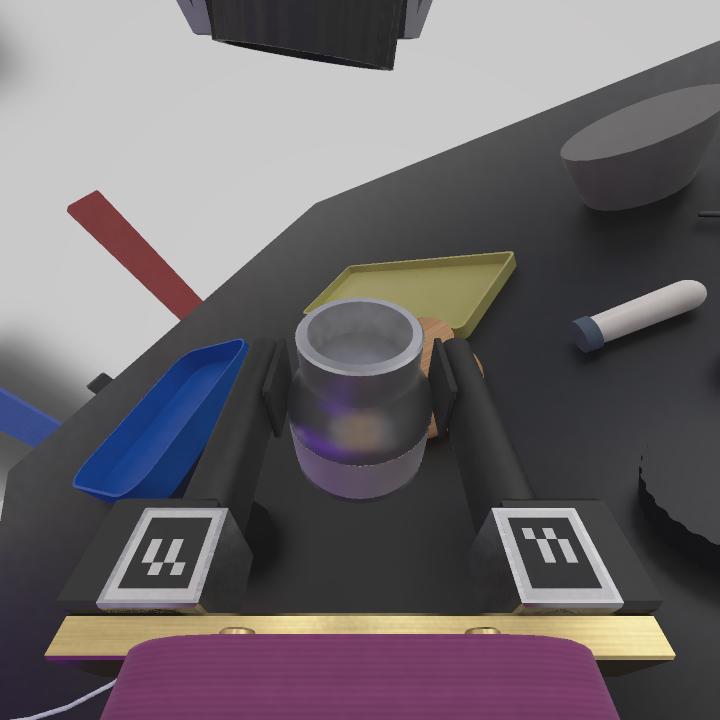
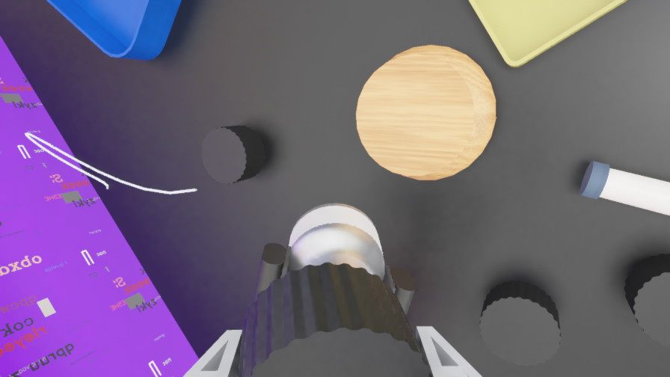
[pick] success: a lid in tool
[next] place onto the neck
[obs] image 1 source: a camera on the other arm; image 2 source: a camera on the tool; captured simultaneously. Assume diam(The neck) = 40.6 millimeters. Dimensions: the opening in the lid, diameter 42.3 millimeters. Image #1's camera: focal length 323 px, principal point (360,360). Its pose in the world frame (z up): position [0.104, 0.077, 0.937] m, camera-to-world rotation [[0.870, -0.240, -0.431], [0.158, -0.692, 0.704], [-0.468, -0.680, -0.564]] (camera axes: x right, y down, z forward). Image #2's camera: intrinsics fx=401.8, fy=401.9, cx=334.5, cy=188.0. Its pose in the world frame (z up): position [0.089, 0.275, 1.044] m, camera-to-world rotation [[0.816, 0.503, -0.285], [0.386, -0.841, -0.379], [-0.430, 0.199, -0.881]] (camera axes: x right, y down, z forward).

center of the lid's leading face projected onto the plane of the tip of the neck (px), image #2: (325,231)
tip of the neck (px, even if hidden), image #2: (336,305)
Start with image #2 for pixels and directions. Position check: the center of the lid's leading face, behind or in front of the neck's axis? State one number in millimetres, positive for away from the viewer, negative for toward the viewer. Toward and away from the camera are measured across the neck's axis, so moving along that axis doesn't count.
-40
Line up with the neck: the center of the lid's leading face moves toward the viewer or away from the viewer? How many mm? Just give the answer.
away, 40 mm
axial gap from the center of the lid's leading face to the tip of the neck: 64 mm
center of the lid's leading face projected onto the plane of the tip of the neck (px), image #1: (324,274)
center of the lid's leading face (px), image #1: (306,56)
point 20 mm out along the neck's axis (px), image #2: (337,335)
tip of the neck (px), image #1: (359,329)
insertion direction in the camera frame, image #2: [-0.02, -0.36, 0.93]
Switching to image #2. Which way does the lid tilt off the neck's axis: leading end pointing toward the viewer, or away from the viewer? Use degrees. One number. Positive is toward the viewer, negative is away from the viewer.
1
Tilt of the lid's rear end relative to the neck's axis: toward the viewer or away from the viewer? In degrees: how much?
away, 1 degree
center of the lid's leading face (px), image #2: (324,331)
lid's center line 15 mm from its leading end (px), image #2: (331,372)
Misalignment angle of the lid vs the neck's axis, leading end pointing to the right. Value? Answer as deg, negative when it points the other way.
-7
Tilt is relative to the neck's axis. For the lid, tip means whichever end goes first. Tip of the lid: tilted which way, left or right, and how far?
7° to the left
